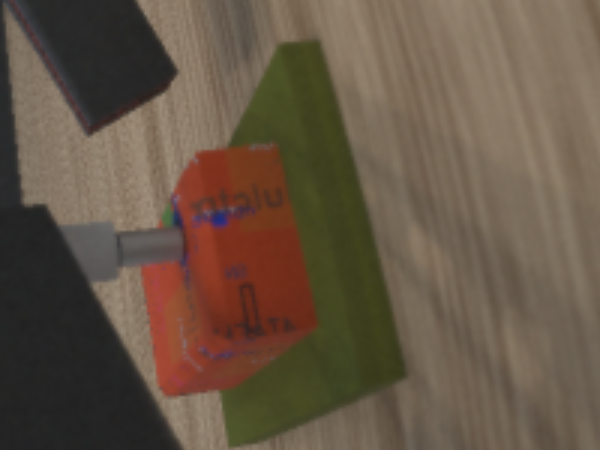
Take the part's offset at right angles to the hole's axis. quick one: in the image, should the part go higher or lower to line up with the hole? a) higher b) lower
a
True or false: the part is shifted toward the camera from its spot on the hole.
True
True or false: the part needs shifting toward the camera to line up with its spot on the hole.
False
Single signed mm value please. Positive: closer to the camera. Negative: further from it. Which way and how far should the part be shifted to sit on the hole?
-4
